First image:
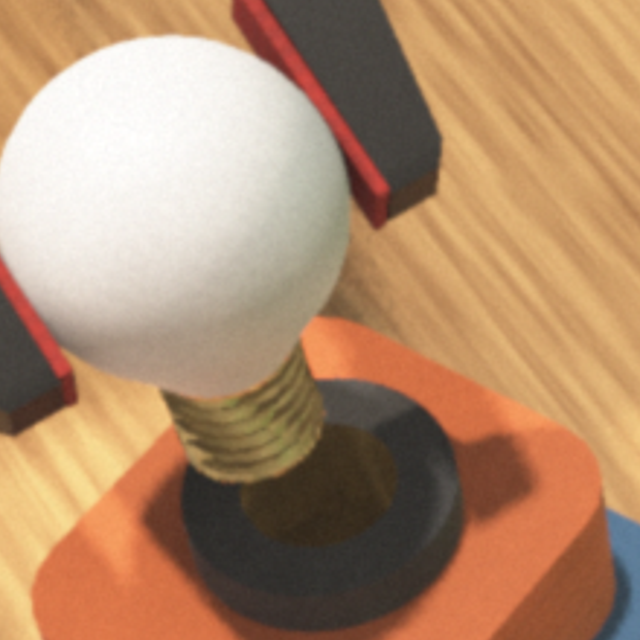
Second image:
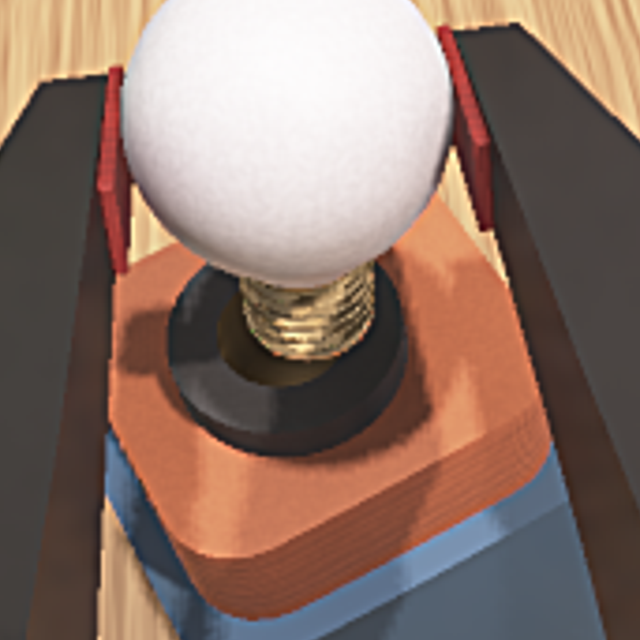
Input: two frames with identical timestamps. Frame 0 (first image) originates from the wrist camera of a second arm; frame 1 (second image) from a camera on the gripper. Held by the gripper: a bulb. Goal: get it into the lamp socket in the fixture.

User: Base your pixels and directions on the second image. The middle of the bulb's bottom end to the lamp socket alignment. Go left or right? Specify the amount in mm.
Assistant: 3 mm left
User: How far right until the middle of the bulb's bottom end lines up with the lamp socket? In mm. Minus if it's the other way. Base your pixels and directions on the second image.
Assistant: -3
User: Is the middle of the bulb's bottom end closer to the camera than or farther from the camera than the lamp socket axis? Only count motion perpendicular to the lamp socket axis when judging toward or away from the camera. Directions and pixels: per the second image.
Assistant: Closer
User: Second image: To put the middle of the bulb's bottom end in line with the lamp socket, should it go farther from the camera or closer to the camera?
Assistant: Farther
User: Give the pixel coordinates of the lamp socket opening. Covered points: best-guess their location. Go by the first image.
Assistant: [319, 484]
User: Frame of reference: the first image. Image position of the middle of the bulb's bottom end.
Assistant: [253, 426]
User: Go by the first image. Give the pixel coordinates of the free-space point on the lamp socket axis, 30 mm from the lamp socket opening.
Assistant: [272, 278]
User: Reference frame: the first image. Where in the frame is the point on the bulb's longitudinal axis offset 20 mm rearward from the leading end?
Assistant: [204, 295]
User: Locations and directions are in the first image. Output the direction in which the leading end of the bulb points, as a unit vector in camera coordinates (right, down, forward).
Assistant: [0.07, 0.61, 0.79]
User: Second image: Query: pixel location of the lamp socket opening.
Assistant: [283, 328]
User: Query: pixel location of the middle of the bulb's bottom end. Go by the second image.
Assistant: [310, 307]
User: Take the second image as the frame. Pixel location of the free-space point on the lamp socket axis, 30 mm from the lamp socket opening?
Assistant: [237, 164]
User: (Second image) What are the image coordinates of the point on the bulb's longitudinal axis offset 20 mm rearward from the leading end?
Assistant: [297, 193]
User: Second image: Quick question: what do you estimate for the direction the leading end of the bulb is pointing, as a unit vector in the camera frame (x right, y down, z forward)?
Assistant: [0.12, 0.72, 0.68]
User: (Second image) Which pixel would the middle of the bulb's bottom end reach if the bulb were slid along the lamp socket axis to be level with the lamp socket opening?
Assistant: [320, 348]
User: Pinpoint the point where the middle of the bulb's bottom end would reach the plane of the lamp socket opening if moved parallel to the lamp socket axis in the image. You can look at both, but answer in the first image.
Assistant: [266, 480]
